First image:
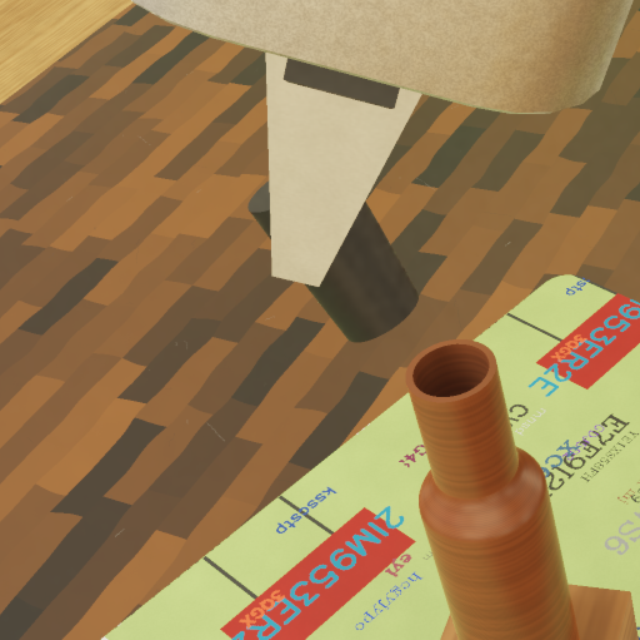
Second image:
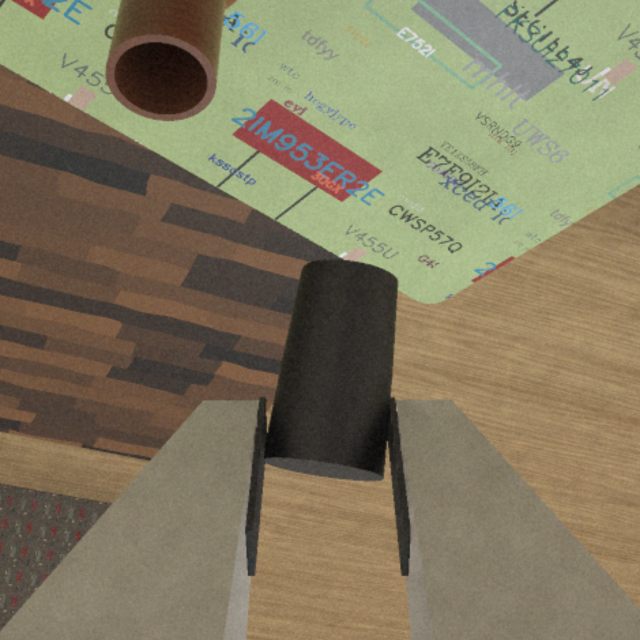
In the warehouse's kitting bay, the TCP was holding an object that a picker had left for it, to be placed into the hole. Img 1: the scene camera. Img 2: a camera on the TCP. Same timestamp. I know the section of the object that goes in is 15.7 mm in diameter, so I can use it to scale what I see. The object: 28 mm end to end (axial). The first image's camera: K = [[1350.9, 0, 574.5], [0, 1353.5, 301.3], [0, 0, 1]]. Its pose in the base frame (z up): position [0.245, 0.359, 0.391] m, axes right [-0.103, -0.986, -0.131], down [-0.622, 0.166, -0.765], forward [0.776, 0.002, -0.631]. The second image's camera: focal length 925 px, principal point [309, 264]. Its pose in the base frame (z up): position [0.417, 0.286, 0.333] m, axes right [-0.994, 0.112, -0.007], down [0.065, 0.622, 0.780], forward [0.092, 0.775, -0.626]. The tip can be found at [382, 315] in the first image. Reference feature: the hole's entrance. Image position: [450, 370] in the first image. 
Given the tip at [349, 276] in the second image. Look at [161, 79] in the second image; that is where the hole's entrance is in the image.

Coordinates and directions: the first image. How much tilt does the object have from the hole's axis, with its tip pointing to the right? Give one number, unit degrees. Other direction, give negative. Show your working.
Tip at [382, 315]
10 mm back along its center line: [351, 268]
If it were straight, that would be at [368, 268]
The difference has a component of 17.3 px to the left
At about 6.14 px/mm, that's 17.3 / 6.14 = 2.8 mm
Its tail end leans asin(2.8 / 10) = 16° that way, so its tip points to the right
=> +16

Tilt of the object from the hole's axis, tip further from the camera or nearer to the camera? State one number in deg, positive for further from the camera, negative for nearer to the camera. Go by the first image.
-13

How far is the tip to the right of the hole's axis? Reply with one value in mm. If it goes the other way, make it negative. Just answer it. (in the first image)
-9.5

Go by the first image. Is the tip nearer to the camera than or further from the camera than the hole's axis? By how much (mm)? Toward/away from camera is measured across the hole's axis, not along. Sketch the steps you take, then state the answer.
The first image: tip at [382, 315], hole at [450, 370]
The second image: tip at [349, 276], hole at [161, 79]
Let g be the gap along the axis, d the offset away from the first image's camera, and s the offset to the right in the first image
s ≈ -9.5 mm
In the first image it looks 11.8 mm out along the axis: 0.76 g + 0.65 d + 0.01 s = 11.8
In the second image it looks 31.1 mm across the axis (right is positive): -0.87 d - 0.49 s = 31.1
Solving: g = 41.6 mm, d = -30.4 mm
=> nearer, 30.4 mm
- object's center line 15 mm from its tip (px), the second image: [335, 377]
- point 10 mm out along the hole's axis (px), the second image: [154, 119]
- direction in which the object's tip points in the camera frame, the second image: [0.15, -0.93, 0.33]
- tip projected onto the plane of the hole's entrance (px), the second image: [344, 85]
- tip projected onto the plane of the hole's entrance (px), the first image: [431, 484]

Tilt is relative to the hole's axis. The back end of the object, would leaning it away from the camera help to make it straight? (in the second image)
No

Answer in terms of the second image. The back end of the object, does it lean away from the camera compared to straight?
Yes
